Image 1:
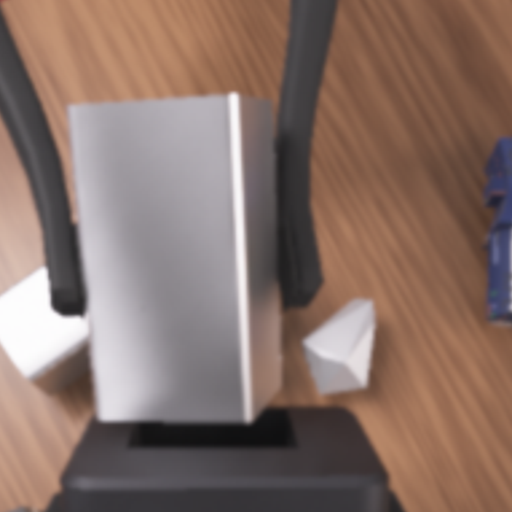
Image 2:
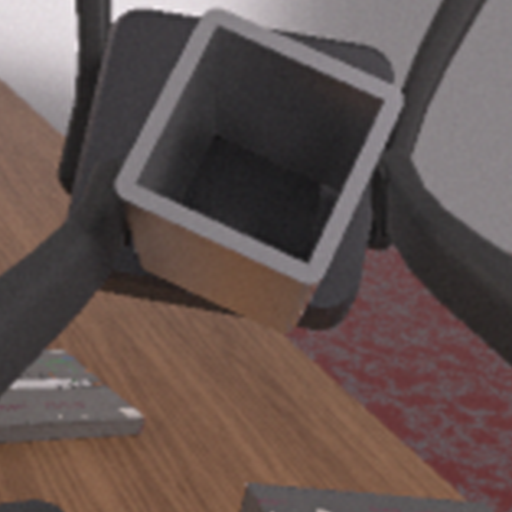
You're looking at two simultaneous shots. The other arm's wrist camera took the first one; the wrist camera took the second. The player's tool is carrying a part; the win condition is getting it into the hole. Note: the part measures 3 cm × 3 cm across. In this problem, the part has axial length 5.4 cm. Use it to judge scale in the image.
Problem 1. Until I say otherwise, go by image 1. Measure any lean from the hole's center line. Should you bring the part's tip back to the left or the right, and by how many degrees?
The left, 3°
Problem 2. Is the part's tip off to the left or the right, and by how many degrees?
The right, 3°
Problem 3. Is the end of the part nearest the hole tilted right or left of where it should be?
right
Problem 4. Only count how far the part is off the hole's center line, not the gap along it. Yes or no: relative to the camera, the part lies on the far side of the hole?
Yes
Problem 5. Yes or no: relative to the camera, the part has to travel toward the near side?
Yes
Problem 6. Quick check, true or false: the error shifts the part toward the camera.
False
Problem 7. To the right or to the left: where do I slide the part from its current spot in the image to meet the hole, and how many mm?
To the right, 3.7 mm
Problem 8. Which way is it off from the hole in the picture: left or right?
Left
